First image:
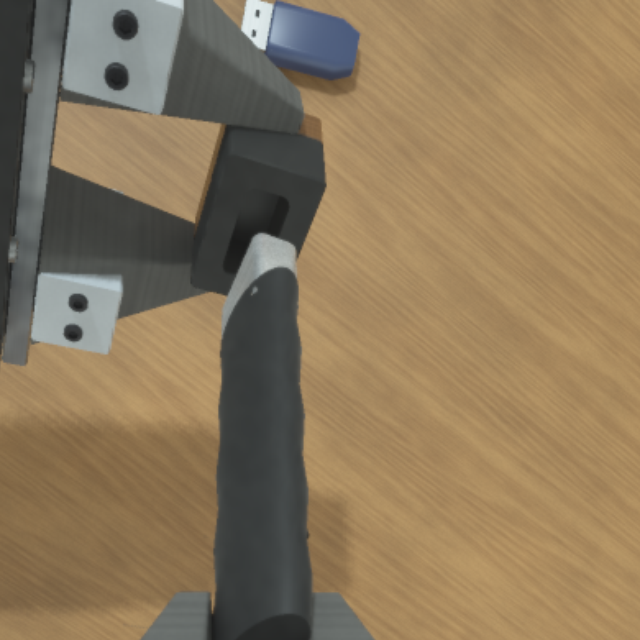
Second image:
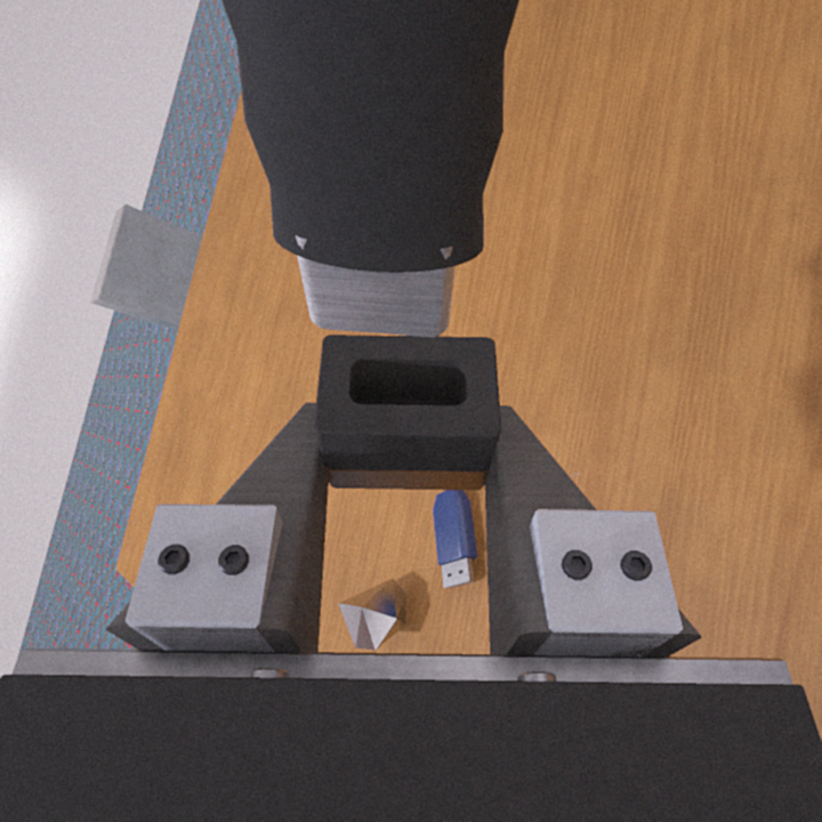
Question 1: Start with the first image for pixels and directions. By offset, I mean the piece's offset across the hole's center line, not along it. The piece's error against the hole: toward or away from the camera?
Toward

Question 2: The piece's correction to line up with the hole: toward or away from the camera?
Away

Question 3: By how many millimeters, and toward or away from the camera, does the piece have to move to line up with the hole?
3.9 mm away from the camera.

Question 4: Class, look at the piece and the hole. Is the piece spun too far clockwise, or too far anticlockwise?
clockwise
